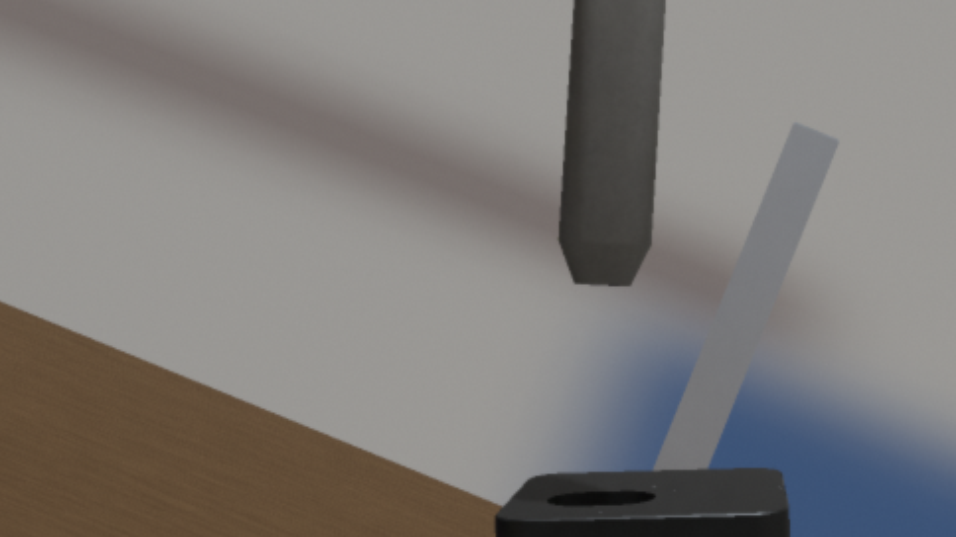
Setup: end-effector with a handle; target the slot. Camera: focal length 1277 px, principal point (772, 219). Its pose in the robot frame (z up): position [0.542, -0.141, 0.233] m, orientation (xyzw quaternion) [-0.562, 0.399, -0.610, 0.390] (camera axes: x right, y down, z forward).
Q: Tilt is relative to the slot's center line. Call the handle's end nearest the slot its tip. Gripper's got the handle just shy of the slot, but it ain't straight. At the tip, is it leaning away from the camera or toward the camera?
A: Toward
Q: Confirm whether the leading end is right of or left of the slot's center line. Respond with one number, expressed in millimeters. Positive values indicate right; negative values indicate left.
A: +0.4
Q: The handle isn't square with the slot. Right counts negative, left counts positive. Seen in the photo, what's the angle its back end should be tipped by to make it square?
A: 4.6°
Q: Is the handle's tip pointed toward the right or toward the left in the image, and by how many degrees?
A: Toward the left, 4.6°
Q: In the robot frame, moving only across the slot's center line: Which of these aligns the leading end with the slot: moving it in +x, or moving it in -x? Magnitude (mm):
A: +x, 1.4 mm
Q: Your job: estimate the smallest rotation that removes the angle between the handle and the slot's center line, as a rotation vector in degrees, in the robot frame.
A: [-4, -2, 1]
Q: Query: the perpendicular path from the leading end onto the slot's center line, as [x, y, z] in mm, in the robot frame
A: [1.4, 0.5, -0.2]
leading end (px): (602, 285)
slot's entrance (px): (601, 498)
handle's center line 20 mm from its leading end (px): (615, 75)
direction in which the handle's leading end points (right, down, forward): [-0.05, 1.00, -0.08]
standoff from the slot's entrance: 20.2 mm
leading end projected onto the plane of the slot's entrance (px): (606, 501)
